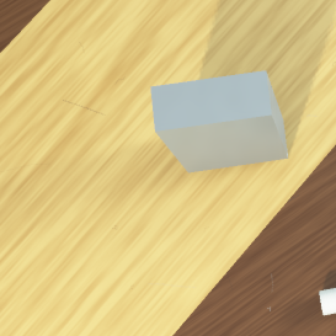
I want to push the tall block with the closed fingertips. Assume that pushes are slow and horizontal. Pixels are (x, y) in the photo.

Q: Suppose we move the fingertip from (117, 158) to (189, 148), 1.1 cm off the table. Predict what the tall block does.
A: It slides along with almost no turn.
